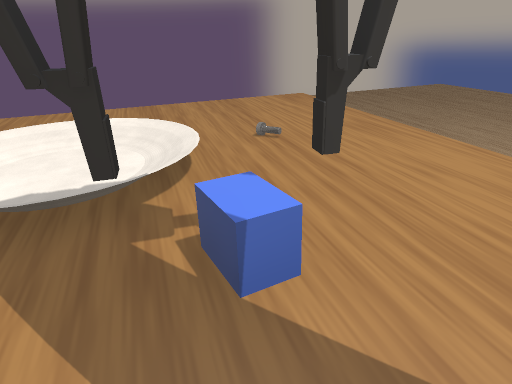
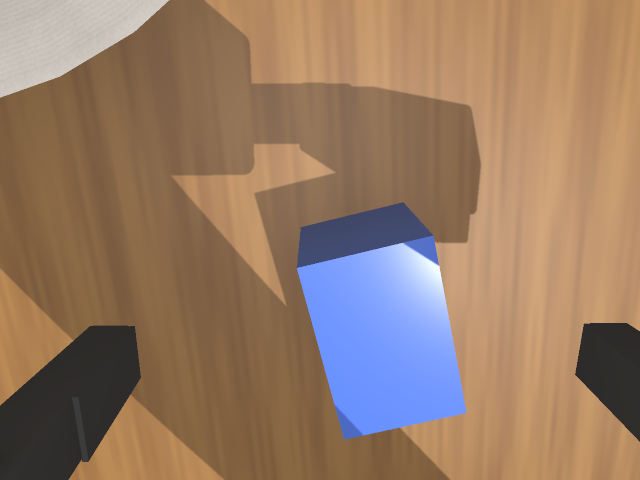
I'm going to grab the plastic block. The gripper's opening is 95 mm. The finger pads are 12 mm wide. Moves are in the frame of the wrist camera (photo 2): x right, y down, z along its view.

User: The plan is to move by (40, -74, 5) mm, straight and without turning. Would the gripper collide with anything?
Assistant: No.
